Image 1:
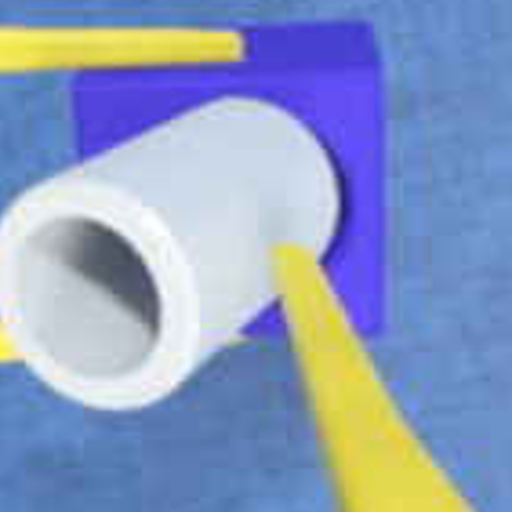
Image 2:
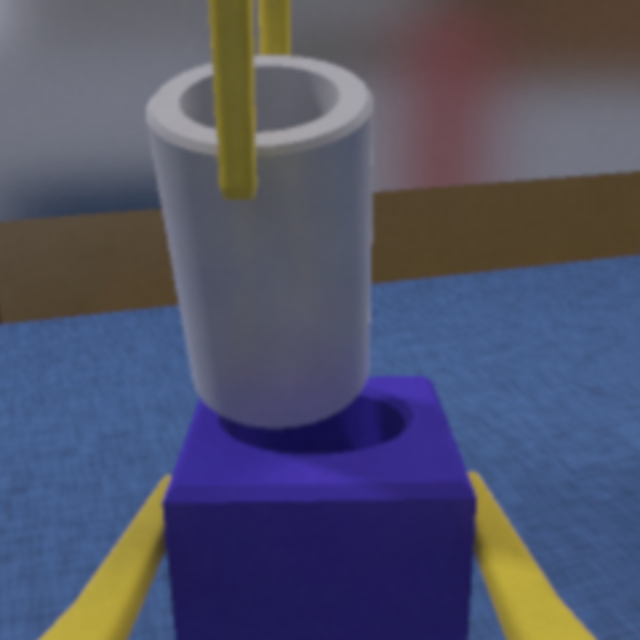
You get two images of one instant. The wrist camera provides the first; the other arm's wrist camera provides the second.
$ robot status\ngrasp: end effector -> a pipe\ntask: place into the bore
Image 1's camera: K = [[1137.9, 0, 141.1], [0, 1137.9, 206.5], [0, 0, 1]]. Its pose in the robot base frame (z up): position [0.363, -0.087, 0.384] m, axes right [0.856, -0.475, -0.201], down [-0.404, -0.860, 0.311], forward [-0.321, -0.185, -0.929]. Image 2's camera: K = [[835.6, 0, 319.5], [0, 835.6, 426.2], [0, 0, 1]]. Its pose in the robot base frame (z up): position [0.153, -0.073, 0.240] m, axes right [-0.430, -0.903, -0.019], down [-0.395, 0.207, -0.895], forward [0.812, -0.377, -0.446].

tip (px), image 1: (244, 193)
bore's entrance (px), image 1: (252, 210)
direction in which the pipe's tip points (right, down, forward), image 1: [0.49, -0.29, 0.82]
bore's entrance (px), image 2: (316, 414)
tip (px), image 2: (281, 366)
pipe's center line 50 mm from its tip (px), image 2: (263, 148)
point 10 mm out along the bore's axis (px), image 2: (315, 371)
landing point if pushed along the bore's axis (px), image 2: (282, 416)
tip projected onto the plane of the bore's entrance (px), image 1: (247, 176)
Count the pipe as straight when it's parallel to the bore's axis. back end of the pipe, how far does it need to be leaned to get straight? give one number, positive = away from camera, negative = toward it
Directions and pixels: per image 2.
+22°
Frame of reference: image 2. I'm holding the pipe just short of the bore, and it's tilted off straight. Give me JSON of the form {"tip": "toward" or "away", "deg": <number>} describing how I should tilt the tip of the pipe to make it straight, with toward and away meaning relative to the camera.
{"tip": "toward", "deg": 22}
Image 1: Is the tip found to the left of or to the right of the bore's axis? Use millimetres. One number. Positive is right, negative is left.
-2.0
